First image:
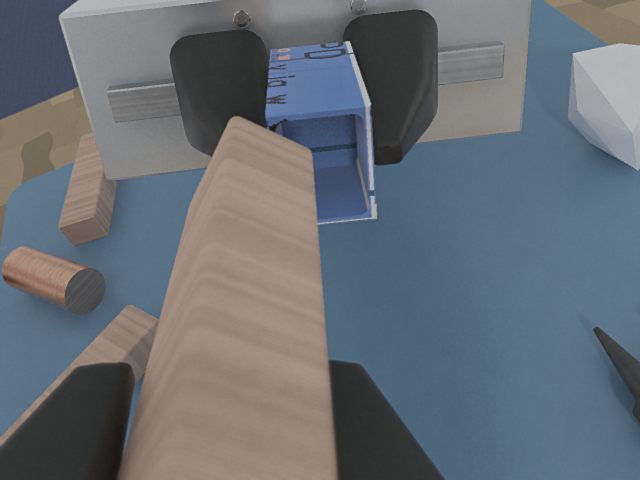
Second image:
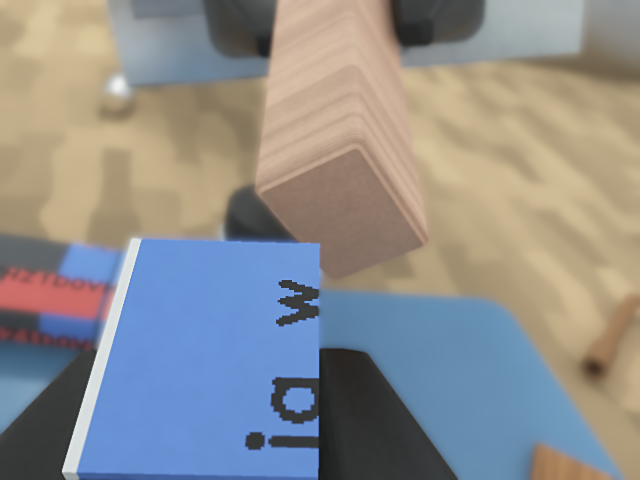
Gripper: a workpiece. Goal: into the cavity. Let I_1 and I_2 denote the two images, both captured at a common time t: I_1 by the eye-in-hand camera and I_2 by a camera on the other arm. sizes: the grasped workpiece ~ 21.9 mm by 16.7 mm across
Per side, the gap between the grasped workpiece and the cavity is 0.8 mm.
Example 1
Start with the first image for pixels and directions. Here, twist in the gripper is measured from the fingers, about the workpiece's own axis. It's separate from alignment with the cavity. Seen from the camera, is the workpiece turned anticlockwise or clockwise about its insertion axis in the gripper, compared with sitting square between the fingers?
Clockwise
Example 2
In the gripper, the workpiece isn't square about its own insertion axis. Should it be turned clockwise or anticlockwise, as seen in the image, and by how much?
anticlockwise, 26°
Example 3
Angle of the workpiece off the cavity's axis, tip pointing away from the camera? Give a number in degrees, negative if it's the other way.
-1
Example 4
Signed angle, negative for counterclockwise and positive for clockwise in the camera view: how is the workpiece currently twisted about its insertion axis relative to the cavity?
33°
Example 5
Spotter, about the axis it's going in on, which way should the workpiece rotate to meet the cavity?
Counterclockwise
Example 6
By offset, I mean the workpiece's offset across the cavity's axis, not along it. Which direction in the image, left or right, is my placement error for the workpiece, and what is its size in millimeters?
Left, 15 mm
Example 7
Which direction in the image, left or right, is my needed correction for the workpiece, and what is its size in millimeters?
Right, 15 mm
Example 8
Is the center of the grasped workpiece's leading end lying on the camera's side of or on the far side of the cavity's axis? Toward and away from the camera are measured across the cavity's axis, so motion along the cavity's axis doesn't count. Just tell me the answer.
Camera's side
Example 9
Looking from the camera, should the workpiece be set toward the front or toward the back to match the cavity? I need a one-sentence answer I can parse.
It should be set toward the back.
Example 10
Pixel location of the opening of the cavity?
(324, 170)
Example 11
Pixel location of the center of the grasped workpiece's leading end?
(250, 178)
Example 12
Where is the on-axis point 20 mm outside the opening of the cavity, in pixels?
(329, 215)
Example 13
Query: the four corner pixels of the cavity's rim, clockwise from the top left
(273, 122), (363, 112), (370, 214), (287, 222)
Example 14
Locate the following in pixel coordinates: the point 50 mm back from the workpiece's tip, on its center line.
(230, 358)
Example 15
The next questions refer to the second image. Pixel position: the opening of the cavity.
(233, 310)
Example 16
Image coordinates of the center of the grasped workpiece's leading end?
(344, 221)
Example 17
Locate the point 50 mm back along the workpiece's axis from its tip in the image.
(339, 45)
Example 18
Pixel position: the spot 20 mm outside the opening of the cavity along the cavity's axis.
(246, 206)
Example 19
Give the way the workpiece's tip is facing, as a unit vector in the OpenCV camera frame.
[-0.01, 0.70, -0.72]
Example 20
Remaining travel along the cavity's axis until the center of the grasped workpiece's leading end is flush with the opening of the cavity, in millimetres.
12 mm
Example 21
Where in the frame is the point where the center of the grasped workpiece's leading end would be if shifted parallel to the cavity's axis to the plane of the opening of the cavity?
(347, 286)
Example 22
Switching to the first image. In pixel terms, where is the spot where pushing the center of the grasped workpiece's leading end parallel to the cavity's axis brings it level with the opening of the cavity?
(252, 154)
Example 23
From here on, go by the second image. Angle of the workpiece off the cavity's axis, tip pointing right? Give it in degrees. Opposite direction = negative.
0
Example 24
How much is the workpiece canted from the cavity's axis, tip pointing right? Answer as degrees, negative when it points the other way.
0
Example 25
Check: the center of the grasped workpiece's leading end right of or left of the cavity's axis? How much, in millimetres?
Right, 14 mm
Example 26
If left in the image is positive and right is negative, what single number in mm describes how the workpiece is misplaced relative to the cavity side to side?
-14 mm
